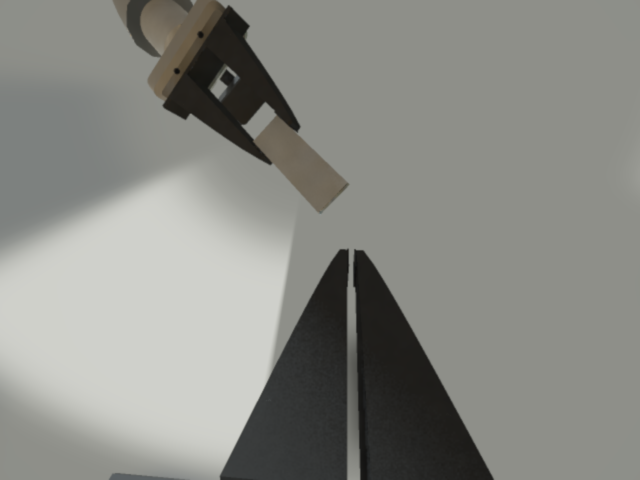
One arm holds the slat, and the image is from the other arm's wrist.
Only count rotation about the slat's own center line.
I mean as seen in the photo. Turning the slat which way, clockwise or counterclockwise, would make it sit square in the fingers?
Counterclockwise

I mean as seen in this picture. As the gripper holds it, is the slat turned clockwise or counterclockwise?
Clockwise

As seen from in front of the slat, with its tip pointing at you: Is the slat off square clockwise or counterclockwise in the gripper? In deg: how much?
7 degrees clockwise
